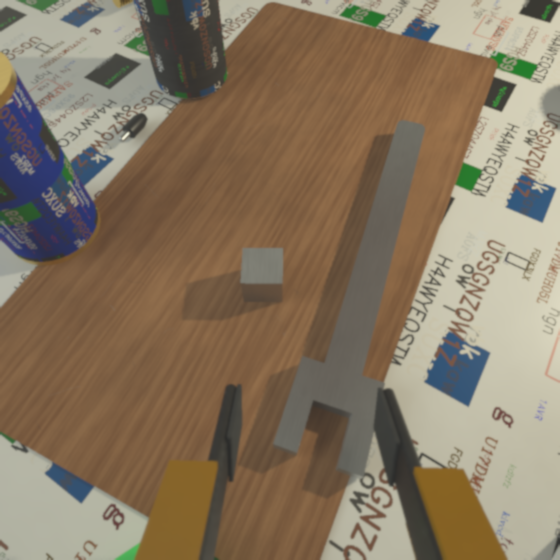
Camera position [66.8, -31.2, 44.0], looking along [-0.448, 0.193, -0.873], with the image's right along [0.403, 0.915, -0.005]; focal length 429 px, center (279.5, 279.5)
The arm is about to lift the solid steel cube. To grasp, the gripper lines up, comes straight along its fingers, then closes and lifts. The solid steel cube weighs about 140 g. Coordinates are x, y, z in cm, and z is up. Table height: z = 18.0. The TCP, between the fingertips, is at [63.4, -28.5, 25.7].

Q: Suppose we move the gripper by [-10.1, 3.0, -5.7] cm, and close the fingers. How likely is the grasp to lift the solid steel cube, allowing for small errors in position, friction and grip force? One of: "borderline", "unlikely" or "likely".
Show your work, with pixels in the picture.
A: Open fingertips: [235, 262] and [321, 264]
Their height above the table: 2.0 cm
Way in: clear.
The fingers overlap it by 1.8 cm from their tips.
Width at the pads: 2.6 cm
Once gripped, the pads press on it head-on.
Weight: about 140 g
Center of mass: [262, 275]
The pads can hold that.
Answer: likely

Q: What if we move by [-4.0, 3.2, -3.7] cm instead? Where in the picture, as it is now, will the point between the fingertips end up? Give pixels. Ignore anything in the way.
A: [325, 329]
